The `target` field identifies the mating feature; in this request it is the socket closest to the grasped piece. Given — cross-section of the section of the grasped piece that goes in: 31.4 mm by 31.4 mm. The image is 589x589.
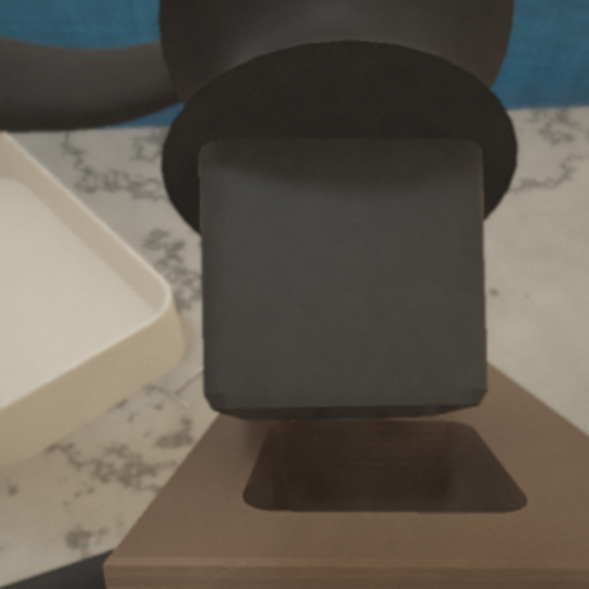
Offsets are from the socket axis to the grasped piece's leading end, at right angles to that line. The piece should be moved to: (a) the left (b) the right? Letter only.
b
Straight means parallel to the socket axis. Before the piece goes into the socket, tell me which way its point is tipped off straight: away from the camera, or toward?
Toward
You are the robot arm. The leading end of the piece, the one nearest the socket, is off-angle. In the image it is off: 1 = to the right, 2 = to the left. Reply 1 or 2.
1
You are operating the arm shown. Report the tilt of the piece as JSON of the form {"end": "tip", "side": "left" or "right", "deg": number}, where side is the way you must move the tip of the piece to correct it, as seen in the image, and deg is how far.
{"end": "tip", "side": "left", "deg": 2}
